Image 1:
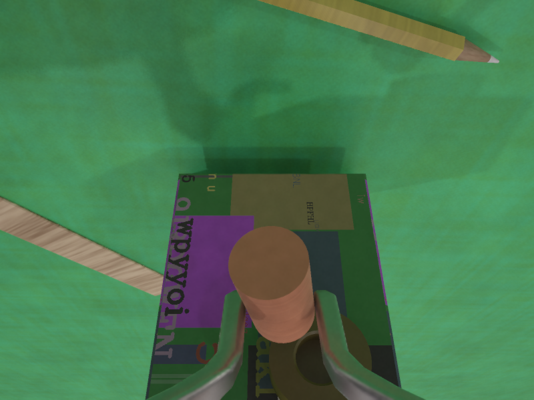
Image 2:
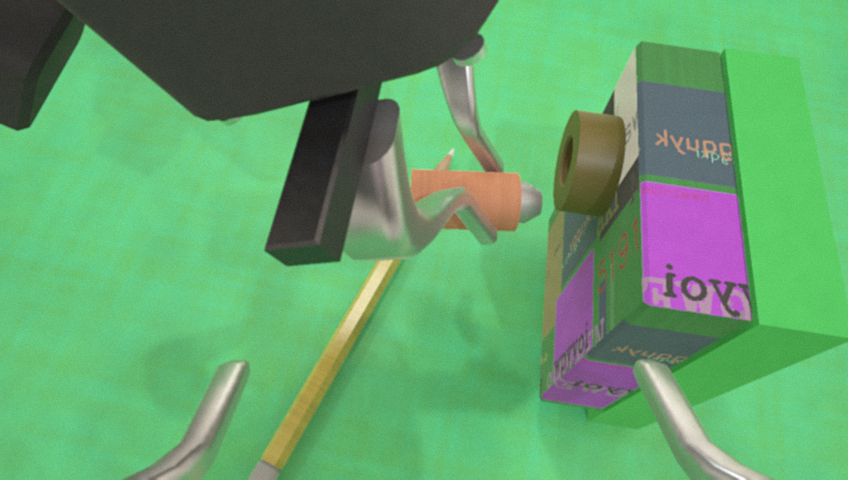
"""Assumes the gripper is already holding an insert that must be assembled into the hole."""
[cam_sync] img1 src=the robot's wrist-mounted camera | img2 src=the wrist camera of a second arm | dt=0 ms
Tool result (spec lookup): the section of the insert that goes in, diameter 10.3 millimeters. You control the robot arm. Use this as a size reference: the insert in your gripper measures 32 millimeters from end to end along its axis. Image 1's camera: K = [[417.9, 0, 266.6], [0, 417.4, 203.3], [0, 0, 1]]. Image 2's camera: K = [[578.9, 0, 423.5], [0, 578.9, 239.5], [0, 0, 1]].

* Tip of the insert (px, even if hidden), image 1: (285, 319)
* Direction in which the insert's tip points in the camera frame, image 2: [1.00, 0.03, 0.04]
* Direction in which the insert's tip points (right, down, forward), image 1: [0.13, 0.55, 0.82]
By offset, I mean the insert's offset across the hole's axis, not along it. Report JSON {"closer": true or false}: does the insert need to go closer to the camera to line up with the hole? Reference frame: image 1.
{"closer": true}
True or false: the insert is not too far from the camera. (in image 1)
False
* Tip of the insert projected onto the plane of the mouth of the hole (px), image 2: (556, 205)
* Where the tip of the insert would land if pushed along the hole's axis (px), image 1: (285, 325)
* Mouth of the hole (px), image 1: (320, 357)
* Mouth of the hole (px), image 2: (565, 160)
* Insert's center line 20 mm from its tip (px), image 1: (276, 287)
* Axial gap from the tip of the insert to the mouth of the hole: 4.3 mm
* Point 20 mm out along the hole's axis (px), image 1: (330, 331)
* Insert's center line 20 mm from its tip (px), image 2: (460, 200)
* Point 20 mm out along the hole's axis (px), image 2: (485, 148)
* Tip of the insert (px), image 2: (539, 203)
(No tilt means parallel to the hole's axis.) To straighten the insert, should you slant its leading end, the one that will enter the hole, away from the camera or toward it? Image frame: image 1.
toward
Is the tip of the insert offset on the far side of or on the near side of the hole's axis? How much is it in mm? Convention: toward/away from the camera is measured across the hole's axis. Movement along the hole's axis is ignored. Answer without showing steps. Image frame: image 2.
1.7 mm to the far side
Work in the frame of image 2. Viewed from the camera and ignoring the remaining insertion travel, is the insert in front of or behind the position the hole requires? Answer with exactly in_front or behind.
behind
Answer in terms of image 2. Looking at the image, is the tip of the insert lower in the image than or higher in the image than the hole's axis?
Lower
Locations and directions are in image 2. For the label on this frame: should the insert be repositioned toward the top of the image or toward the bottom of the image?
Top
